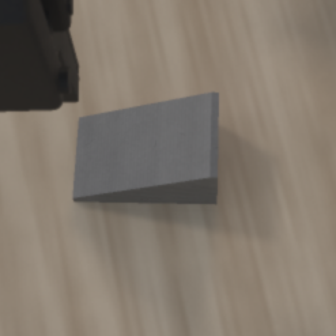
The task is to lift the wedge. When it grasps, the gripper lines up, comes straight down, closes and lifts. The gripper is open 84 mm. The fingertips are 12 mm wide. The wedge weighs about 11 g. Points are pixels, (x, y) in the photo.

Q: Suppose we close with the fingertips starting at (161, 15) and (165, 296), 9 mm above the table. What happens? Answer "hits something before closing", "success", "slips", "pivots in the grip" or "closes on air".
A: success
